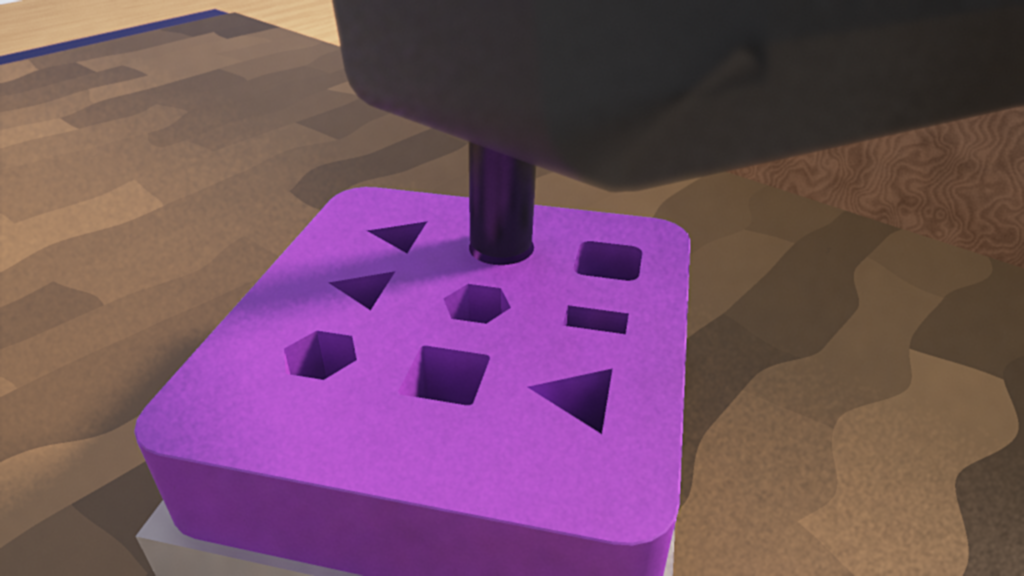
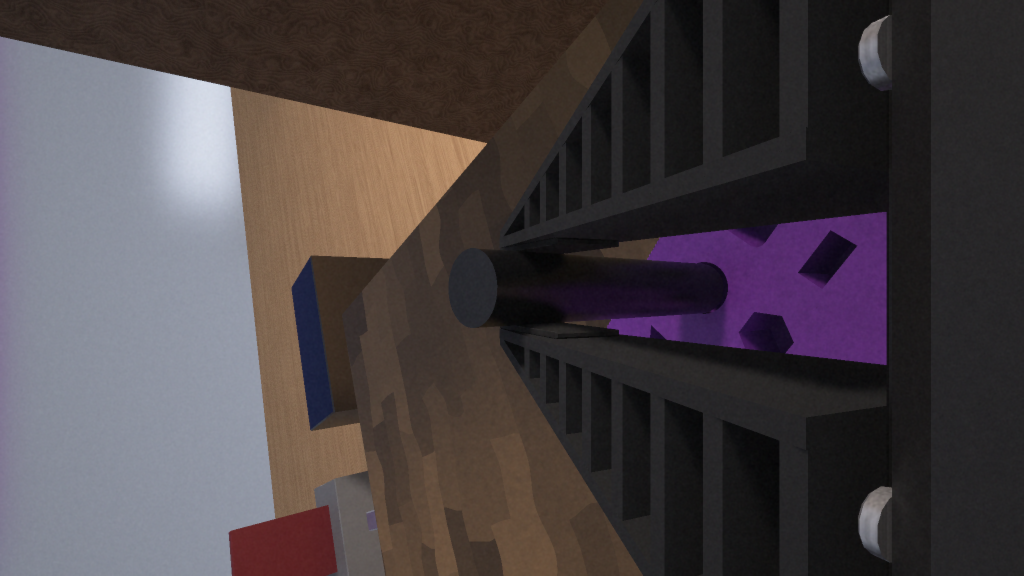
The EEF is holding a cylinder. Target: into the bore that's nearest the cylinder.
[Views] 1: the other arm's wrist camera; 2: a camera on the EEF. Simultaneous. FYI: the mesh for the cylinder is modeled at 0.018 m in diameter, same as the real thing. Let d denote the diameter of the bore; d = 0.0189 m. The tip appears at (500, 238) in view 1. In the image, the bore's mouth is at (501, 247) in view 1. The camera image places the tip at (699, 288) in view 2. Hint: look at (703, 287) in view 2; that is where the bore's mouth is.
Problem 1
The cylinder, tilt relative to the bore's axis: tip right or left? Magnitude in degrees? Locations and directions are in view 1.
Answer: 1° left
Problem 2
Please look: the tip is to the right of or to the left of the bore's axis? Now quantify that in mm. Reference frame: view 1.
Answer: 0.2 mm left
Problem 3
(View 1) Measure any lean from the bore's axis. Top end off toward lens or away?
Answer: toward
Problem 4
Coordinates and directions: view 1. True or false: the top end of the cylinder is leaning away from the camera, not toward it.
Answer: False
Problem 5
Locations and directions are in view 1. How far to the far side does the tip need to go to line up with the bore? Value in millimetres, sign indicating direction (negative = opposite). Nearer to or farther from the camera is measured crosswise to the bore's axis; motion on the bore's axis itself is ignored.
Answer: +0.3
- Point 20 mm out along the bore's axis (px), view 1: (501, 184)
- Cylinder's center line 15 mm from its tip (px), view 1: (501, 193)
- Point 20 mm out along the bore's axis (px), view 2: (671, 287)
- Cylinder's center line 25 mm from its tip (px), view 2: (661, 288)
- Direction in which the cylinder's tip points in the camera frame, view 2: [0.74, 0.00, 0.67]
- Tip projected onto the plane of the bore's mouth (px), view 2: (703, 288)
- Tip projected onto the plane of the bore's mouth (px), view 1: (501, 247)
